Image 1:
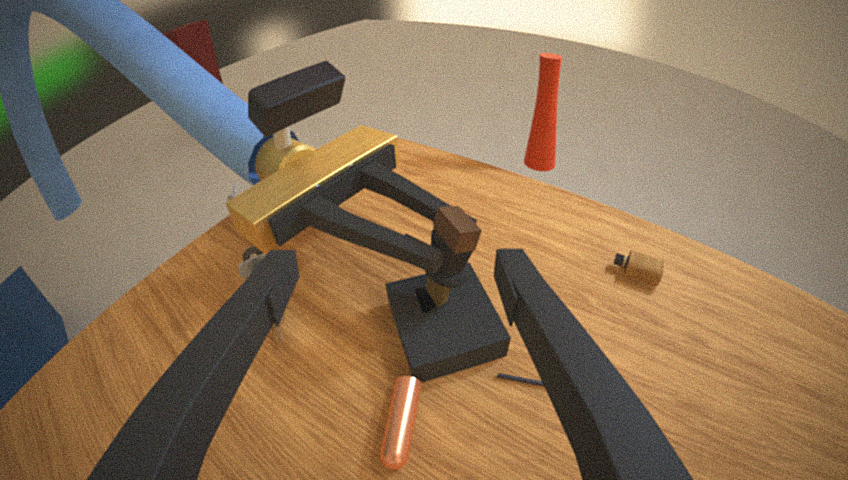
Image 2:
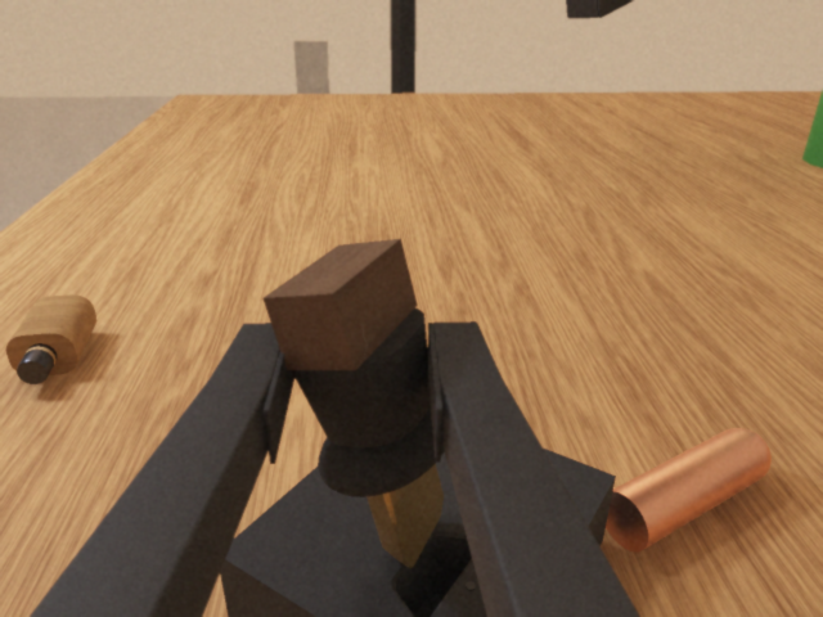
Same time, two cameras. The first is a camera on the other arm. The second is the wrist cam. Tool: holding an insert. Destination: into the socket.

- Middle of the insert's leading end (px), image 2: [415, 538]
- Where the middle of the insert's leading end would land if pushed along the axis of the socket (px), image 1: [436, 299]
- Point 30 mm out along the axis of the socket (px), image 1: [423, 268]
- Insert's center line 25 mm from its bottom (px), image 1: [444, 270]
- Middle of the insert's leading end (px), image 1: [436, 298]
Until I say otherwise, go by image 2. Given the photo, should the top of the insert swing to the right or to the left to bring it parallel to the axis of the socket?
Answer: Right
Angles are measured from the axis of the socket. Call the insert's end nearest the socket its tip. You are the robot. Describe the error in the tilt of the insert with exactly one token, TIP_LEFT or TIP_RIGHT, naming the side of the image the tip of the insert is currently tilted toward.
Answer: TIP_RIGHT
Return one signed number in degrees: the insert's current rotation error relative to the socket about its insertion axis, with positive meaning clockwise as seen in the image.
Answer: -9
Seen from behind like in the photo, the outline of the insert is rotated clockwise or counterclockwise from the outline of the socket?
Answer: counterclockwise
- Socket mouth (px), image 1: [425, 298]
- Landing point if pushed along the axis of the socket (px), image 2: [415, 543]
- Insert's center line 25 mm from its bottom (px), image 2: [387, 443]
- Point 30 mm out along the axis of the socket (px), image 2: [437, 458]
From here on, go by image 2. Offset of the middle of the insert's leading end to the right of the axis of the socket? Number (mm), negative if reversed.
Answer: -4
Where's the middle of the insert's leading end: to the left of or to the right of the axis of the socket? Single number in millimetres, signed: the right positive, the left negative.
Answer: -4
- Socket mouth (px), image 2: [434, 567]
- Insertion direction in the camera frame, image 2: [-0.01, 0.88, 0.47]
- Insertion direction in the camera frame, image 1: [0.05, 0.74, 0.67]
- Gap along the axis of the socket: 2 mm
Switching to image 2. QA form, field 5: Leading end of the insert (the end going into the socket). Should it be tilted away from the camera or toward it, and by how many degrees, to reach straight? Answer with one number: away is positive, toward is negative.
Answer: 6°
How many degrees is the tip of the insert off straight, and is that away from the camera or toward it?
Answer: 6°, toward the camera
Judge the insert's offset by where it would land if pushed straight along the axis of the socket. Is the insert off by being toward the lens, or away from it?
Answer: Away from the lens, 6 mm.
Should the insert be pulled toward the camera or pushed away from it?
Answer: pulled
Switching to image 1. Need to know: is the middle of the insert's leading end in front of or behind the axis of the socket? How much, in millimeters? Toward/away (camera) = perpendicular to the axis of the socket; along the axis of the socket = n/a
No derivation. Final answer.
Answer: 1 mm in front
